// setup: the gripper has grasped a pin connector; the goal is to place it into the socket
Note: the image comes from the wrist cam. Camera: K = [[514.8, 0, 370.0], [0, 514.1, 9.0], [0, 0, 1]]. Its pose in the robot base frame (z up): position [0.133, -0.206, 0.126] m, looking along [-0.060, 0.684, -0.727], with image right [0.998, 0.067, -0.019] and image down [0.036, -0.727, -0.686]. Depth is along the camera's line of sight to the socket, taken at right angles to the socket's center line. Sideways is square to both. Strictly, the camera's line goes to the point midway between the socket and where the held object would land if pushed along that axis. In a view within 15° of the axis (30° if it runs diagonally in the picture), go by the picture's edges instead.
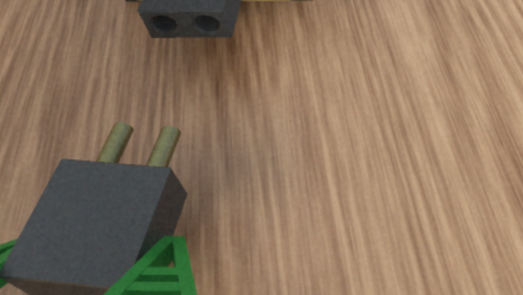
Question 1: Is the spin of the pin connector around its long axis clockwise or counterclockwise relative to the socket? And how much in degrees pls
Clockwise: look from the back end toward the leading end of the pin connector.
0.0 degrees
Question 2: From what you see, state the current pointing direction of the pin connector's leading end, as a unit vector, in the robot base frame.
[0.03, 1.00, 0.00]
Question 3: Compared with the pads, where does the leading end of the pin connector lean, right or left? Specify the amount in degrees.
right, 4.8 degrees
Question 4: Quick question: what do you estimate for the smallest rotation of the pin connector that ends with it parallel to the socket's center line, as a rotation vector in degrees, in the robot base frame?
[0, 0, 5]
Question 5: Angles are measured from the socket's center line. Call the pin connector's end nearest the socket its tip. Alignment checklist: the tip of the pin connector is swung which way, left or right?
right
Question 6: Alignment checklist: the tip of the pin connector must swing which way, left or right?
left
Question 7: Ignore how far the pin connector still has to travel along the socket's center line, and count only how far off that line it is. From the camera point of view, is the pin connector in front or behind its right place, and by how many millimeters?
Behind, 3.8 mm
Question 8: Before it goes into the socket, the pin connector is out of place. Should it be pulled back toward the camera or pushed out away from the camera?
Pulled back
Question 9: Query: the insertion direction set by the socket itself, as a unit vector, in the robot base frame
[-0.06, 1.00, 0.00]
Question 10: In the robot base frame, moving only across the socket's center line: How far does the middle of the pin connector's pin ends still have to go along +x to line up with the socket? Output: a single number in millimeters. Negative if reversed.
2.2
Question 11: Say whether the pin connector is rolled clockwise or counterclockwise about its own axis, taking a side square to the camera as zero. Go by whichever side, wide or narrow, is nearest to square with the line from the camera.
counterclockwise
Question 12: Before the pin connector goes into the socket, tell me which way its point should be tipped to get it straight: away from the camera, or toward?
Away
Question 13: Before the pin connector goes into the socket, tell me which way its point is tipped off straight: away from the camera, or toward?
Toward
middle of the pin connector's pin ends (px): (147, 129)
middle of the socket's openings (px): (185, 25)
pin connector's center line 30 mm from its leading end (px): (90, 259)
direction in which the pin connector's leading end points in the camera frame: [0.09, -0.73, 0.68]
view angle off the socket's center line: 51.6 degrees
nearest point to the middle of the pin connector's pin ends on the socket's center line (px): (152, 122)
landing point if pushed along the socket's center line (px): (180, 32)
